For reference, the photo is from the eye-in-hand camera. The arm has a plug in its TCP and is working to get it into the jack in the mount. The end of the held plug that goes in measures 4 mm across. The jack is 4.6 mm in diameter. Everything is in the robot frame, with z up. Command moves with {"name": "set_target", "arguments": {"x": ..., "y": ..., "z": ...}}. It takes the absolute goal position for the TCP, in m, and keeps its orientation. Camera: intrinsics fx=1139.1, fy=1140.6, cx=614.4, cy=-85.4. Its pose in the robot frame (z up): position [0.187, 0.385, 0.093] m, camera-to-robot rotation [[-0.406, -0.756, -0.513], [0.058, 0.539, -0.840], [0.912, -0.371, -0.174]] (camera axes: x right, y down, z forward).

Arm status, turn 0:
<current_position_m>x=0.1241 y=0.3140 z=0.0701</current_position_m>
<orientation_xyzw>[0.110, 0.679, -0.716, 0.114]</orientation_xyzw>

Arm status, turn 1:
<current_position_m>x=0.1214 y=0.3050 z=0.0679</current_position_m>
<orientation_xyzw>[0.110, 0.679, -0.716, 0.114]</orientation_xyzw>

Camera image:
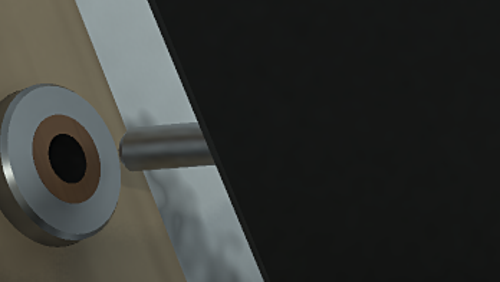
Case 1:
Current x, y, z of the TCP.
x=0.1214 y=0.3050 z=0.0679
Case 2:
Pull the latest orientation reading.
[0.110, 0.679, -0.716, 0.114]
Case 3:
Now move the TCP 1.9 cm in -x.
{"name": "set_target", "arguments": {"x": 0.1024, "y": 0.3050, "z": 0.0679}}
